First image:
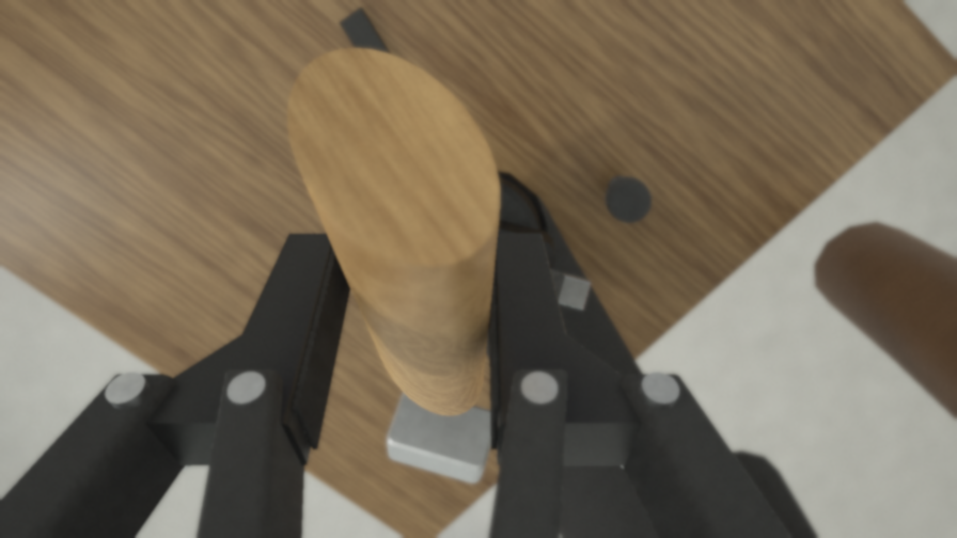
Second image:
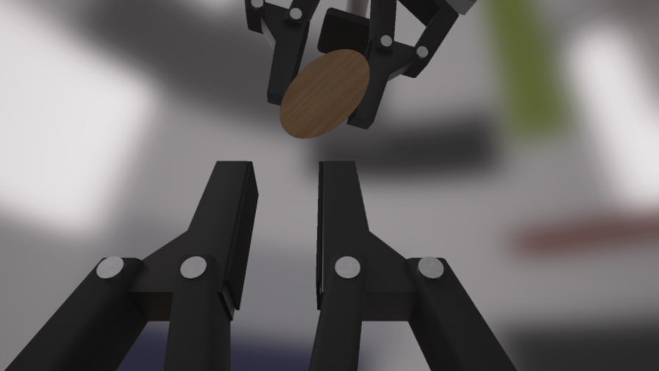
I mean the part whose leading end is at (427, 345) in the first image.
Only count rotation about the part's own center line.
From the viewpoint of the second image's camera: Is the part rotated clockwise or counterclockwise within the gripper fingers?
Clockwise
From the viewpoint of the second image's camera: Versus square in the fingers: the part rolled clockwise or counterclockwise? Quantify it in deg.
32 deg clockwise
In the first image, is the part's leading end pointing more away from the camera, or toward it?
Away
